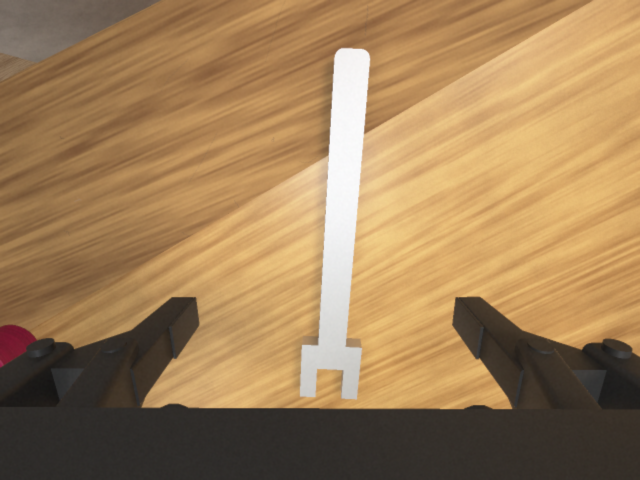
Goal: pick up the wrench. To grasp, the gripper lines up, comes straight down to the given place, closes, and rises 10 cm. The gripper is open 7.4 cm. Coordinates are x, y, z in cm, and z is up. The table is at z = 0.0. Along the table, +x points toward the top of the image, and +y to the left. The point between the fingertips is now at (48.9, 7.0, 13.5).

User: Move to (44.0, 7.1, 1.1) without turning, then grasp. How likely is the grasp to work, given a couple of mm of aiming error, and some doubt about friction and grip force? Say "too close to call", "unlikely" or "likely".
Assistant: too close to call

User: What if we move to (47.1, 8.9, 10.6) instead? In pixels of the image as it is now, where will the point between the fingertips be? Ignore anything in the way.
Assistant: (277, 315)

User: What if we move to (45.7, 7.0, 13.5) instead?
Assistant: (324, 402)

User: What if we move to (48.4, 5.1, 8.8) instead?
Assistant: (368, 269)

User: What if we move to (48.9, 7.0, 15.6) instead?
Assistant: (325, 356)

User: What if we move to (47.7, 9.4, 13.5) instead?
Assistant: (246, 346)

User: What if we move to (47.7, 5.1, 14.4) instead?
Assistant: (393, 369)
